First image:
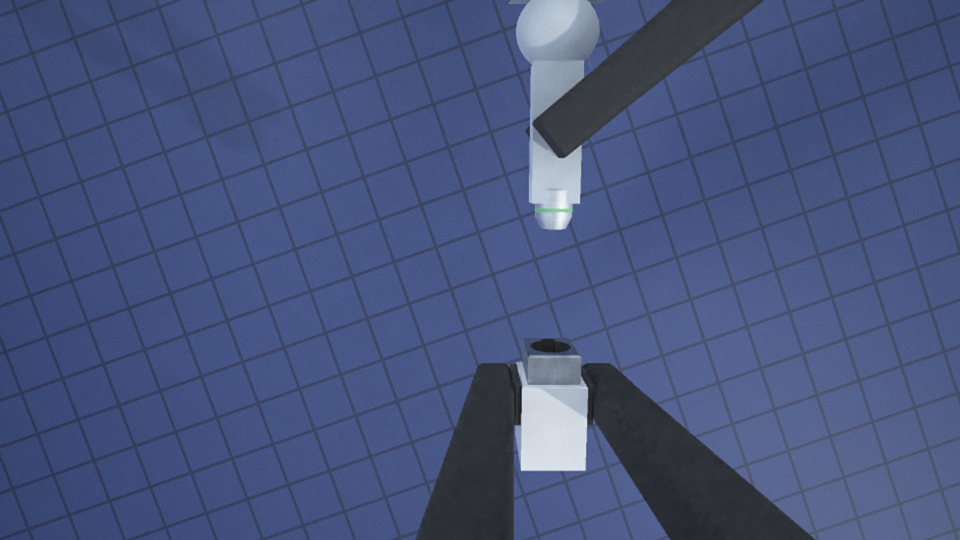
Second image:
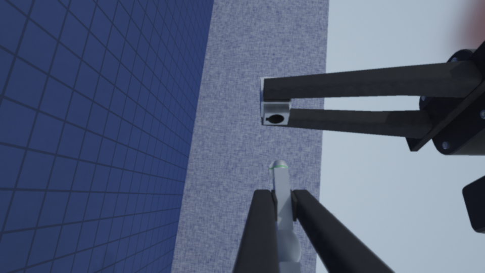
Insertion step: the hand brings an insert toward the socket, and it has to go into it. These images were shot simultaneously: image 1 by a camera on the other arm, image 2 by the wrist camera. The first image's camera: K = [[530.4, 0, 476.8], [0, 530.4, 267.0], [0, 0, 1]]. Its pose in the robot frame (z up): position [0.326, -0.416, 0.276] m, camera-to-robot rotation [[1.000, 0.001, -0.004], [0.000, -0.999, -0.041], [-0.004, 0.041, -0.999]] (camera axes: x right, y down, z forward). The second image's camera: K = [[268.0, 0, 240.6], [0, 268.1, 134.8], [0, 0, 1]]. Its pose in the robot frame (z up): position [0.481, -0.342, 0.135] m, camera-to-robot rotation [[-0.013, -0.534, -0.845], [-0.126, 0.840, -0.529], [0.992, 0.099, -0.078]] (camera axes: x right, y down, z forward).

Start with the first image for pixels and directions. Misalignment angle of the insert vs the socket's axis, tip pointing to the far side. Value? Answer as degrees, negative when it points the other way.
0
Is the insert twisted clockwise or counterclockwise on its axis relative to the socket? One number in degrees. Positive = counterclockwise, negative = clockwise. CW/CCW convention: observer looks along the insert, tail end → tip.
0
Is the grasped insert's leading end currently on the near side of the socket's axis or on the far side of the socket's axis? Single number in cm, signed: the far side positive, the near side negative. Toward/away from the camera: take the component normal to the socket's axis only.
0.00
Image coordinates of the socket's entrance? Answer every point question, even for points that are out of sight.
[550, 346]
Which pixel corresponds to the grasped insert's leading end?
[553, 228]
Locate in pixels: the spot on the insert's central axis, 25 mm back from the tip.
[555, 123]
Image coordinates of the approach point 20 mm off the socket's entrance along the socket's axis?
[552, 268]
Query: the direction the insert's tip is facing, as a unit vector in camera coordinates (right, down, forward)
[0.00, 0.99, 0.16]
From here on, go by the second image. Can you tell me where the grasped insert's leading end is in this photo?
[279, 162]
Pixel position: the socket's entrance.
[276, 119]
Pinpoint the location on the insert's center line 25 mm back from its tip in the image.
[282, 205]
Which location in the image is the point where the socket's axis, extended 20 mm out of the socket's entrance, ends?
[278, 146]
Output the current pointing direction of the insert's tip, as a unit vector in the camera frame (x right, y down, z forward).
[0.01, -0.85, 0.53]
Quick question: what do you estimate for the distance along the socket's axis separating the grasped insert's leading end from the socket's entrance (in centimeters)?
3.00
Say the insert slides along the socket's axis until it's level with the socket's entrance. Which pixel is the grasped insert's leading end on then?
[276, 119]
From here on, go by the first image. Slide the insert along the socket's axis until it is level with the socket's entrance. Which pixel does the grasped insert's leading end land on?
[550, 346]
